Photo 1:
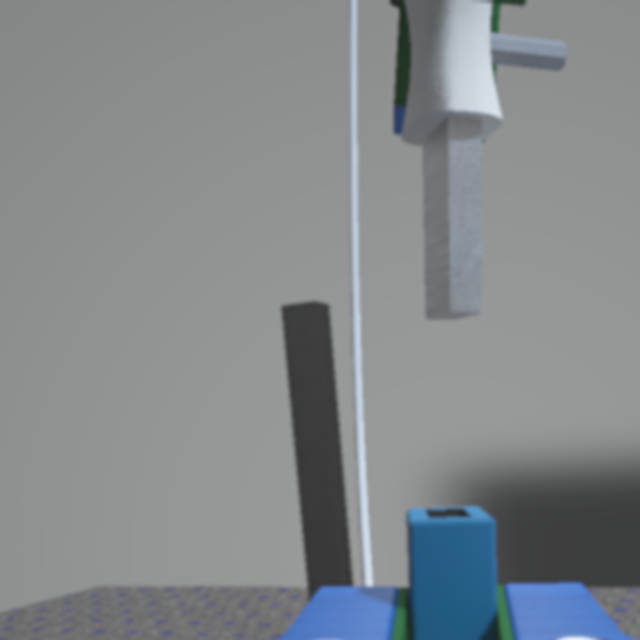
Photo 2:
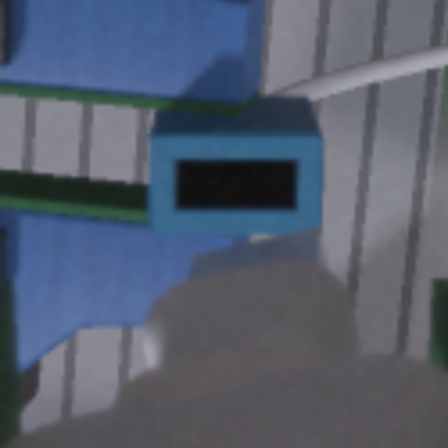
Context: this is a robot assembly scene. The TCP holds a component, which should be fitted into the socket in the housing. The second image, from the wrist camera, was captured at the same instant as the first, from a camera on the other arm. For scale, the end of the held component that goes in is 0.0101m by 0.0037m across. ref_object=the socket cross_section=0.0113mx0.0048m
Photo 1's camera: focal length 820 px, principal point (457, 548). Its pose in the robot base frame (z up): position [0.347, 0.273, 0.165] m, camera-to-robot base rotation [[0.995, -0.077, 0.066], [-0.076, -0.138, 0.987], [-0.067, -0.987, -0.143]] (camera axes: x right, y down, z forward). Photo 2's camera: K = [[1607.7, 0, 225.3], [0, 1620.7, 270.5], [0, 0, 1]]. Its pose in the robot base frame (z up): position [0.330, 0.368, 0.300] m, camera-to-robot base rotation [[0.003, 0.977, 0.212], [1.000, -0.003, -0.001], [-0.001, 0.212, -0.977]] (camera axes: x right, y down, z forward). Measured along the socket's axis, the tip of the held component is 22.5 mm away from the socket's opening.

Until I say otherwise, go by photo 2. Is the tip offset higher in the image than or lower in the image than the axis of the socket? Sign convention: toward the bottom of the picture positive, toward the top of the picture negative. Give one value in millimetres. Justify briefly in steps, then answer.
Tip at (263, 261), socket at (236, 185)
Gap along the axis ≈ 22.5 mm
Pushed straight in, it lands at (257, 199)
Its miss has a component of 13.8 px toward the bottom of the picture
Scale that way ≈ 10.86 px/mm
Offset = 13.8 / 10.86 = 1.3 mm
Answer: 1.3

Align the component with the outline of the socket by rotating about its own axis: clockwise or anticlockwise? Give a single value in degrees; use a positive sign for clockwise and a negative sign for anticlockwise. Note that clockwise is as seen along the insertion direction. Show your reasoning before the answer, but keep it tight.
Across its tip, its midline runs from (203, 274) to (324, 248)
Matched to the socket, that would run from (201, 260) to (325, 262)
So it's rolled about 13° anticlockwise
Answer: 13

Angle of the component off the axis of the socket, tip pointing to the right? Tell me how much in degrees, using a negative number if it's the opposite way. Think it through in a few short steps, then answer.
Tip at (263, 261)
30 mm back along its center line: (242, 391)
If it were straight, that would be at (276, 387)
The difference has a component of 34.0 px to the left
At about 16.82 px/mm, that's 34.0 / 16.82 = 2.0 mm
Its back end leans asin(2.0 / 30) = 4° that way, so its tip points to the right
Answer: 4

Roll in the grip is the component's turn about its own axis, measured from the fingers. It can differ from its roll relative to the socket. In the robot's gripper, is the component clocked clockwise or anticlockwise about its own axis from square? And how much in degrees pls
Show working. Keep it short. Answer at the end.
Across its tip, its midline runs from (203, 274) to (324, 248)
Square in the fingers, that would run from (201, 260) to (325, 262)
So it's rolled about 13° anticlockwise
Answer: Anticlockwise, 13°

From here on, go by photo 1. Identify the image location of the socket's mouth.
(447, 513)

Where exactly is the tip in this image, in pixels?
(452, 316)

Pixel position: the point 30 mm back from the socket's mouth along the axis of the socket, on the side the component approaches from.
(440, 245)

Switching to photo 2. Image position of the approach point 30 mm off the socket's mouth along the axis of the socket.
(239, 270)

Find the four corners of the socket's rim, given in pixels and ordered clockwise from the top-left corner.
(173, 159), (298, 158), (298, 211), (174, 211)

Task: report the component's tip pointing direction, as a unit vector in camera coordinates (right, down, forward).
[0.07, -0.26, 0.96]

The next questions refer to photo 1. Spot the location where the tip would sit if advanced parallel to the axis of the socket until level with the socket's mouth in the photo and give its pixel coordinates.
(457, 511)
